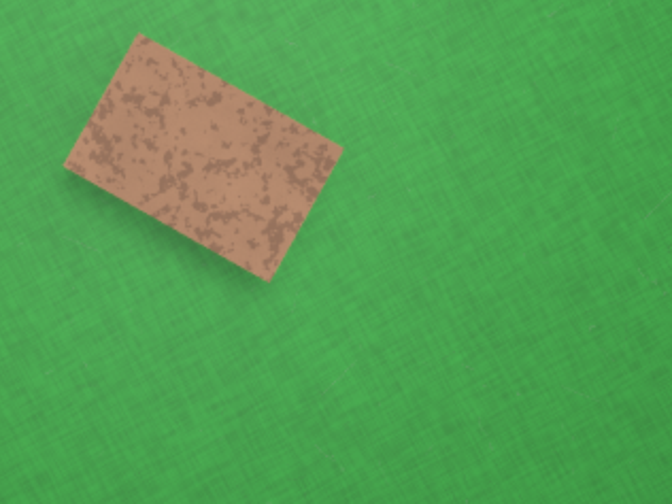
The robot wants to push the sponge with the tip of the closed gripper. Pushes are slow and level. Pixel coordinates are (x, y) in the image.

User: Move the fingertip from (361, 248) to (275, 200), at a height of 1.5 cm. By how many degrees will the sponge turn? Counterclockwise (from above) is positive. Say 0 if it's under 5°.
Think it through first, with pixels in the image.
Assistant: In the image, it goes mostly left.
The center of mass is at (201, 157).
The push's line passes through the center of mass.
Pushing left, through the center of mass, slides it with almost no turn.
Answer: 0
